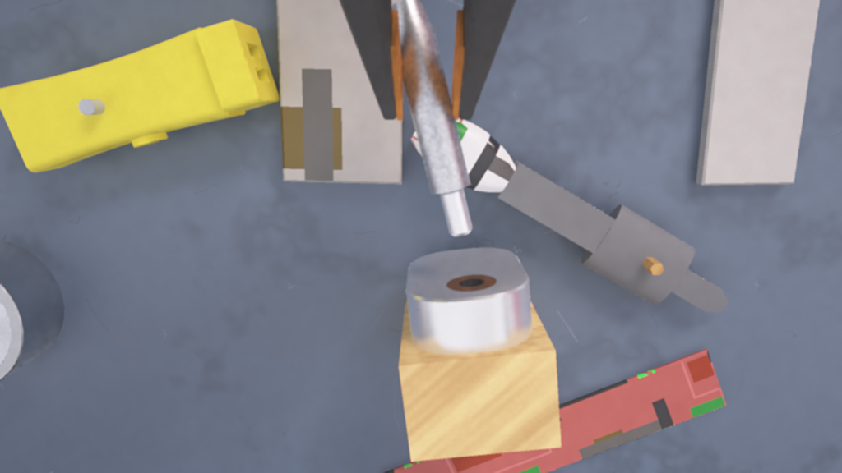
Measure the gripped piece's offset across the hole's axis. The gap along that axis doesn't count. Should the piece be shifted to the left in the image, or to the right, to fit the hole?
It should be shifted to the right.

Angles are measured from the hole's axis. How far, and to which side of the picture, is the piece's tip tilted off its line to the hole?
8° to the right
